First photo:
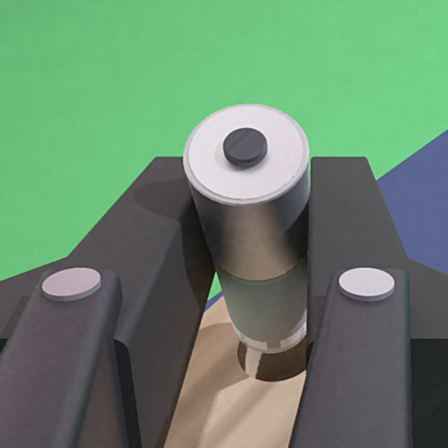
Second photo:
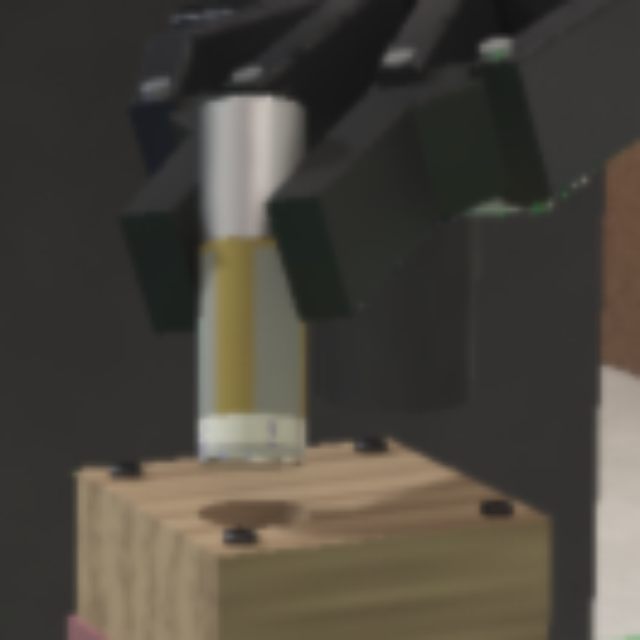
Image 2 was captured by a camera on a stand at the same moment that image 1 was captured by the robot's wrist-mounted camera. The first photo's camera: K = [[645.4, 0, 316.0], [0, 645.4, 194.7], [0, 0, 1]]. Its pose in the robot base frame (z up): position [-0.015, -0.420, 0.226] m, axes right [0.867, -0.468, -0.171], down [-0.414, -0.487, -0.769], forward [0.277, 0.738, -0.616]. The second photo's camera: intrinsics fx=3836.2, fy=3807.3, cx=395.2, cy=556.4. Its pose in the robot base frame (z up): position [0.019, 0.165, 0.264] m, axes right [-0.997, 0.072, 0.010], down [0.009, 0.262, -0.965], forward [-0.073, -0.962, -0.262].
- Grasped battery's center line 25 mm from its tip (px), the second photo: (252, 285)
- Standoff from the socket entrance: 0.0071 m
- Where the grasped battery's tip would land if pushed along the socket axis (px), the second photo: (252, 515)
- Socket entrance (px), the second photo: (256, 513)
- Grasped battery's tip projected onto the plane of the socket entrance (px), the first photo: (279, 340)

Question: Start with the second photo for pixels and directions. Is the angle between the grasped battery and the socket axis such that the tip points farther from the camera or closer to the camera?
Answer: Closer
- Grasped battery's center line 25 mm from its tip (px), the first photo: (261, 251)

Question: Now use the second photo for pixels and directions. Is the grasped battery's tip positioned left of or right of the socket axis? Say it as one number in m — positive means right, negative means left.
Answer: -0.0006

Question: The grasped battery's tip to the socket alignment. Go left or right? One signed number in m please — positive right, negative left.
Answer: 0.0006
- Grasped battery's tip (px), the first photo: (271, 315)
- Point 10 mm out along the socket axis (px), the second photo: (256, 443)
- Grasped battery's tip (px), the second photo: (252, 465)
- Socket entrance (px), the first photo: (279, 345)

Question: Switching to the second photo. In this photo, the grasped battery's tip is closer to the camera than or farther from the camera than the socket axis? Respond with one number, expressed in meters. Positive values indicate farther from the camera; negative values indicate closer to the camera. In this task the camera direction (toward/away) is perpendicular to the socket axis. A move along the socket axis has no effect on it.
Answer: -0.0010

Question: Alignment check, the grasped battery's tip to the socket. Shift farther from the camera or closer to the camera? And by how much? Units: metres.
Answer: 0.0010 m farther
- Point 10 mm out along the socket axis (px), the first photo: (267, 309)
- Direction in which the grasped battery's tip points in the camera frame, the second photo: [0.00, 0.99, -0.11]
